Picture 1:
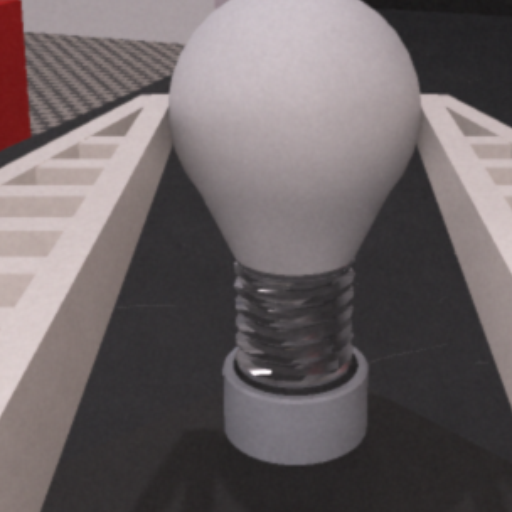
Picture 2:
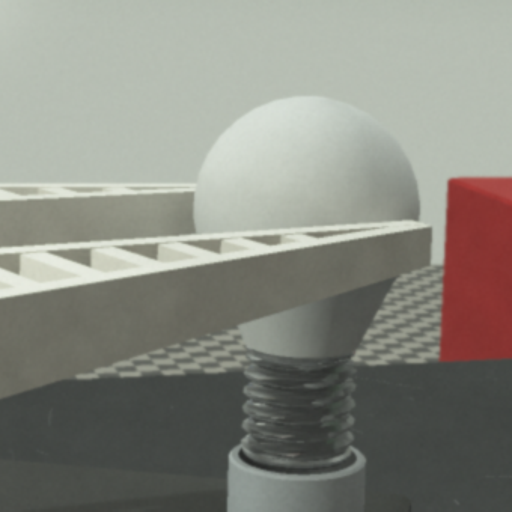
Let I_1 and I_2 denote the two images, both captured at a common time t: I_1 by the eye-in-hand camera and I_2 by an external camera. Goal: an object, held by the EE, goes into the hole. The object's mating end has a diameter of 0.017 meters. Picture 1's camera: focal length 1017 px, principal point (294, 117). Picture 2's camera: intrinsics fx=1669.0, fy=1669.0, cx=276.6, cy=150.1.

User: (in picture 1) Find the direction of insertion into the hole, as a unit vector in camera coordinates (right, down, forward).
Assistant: [0.00, 0.96, 0.26]
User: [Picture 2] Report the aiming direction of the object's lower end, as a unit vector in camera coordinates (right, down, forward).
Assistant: [-0.04, 0.99, 0.13]
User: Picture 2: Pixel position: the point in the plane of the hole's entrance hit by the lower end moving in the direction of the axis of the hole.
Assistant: (296, 455)
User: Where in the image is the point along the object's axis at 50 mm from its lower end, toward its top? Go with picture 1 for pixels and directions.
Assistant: (294, 13)
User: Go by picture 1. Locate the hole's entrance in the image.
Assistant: (295, 363)
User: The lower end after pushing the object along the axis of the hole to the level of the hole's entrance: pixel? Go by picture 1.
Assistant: (294, 362)
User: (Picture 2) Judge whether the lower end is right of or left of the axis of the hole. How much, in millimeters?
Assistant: 0 mm
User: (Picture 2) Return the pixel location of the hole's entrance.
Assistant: (297, 455)
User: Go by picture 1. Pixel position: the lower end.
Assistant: (294, 361)
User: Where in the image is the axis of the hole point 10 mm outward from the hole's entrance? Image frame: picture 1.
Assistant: (295, 298)
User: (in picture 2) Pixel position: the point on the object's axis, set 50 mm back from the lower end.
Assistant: (310, 123)
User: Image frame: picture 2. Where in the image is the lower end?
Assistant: (296, 453)
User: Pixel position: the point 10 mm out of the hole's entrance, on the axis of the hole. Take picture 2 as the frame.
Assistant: (299, 390)
